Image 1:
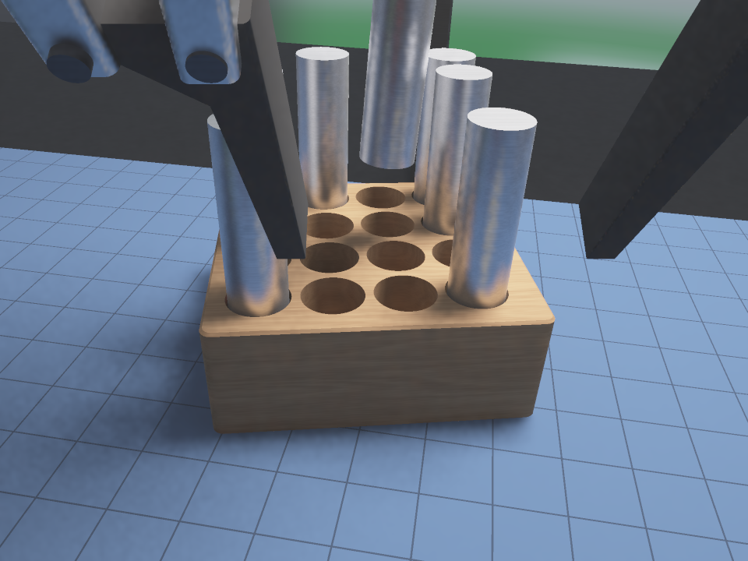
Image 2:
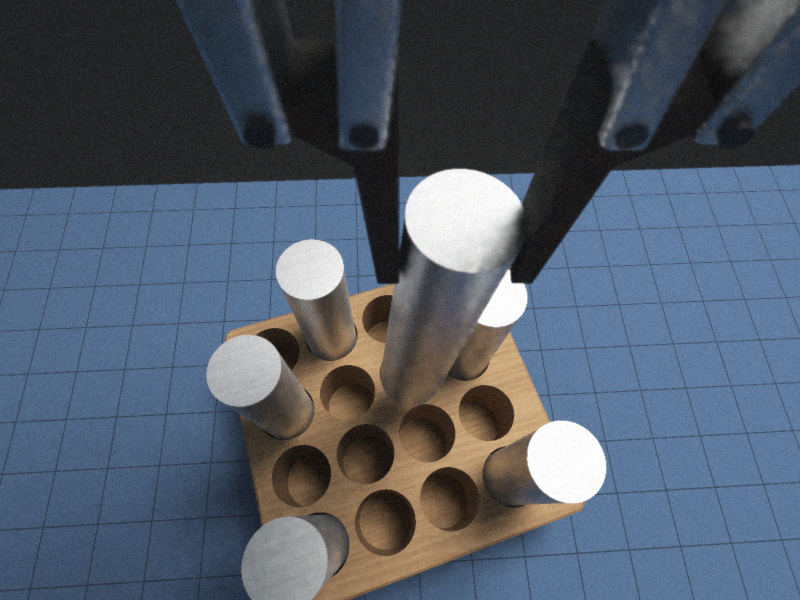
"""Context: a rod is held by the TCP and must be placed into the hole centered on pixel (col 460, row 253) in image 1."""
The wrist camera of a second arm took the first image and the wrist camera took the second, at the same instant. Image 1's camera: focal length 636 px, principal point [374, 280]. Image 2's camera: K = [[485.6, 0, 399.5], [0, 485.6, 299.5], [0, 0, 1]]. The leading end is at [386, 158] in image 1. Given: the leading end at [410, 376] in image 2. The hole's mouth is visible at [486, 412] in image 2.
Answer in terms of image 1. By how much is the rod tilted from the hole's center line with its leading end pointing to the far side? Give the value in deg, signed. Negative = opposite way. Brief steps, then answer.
Leading end at [386, 158]
50 mm back along its center line: [398, 54]
If it were straight, that would be at [391, 54]
The difference has a component of 0.6 px to the far side
At about 0.57 px/mm, that's 0.6 / 0.57 = 1.1 mm
Its tail end leans asin(1.1 / 50) = 1° that way, so its leading end points to the near side
Final answer: -1
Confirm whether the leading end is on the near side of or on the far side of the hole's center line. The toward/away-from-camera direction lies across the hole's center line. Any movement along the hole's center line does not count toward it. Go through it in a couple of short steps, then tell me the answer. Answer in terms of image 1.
Image 1: leading end at [386, 158], hole at [460, 253]
Image 2: leading end at [410, 376], hole at [486, 412]
Let g be the gap along the axis, d the offset away from image 1's camera, and s the offset to the right in image 1
s ≈ -41.1 mm
In image 1 it looks 42.6 mm out along the axis: 0.86 g + 0.5 d + 0.04 s = 42.6
In image 2 it looks -34.7 mm across the axis (down is positive): -0.8 d + 0.59 s = -34.7
Solving: g = 43.9 mm, d = 13.1 mm
Final answer: far side
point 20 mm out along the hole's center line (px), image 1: [465, 218]
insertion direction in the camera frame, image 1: [-0.03, 0.84, 0.55]
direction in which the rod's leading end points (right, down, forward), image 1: [-0.09, 0.84, 0.53]
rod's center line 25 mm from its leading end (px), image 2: [416, 358]
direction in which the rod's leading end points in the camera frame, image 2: [-0.08, 0.42, 0.90]
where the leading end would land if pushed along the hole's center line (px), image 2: [407, 396]
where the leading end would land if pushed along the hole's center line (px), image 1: [383, 235]
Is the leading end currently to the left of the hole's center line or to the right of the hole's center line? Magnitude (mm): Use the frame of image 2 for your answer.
left, 42.2 mm
